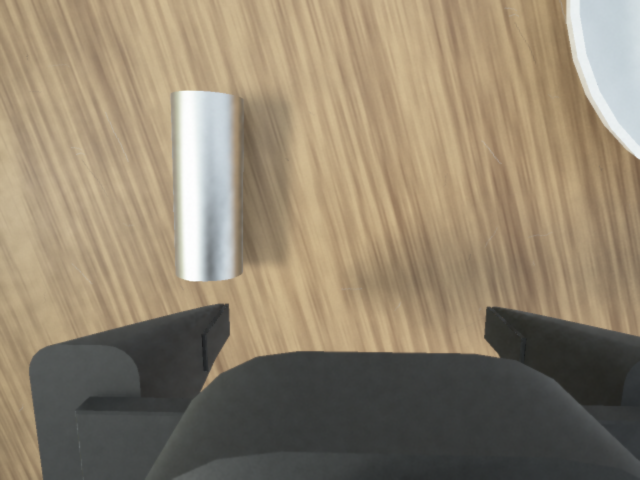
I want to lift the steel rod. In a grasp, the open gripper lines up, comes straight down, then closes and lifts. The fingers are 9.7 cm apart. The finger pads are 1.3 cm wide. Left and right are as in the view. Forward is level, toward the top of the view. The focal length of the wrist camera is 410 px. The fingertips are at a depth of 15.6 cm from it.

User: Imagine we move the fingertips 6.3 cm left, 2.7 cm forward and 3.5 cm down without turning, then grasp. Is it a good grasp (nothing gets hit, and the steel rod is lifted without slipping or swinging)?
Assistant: Yes
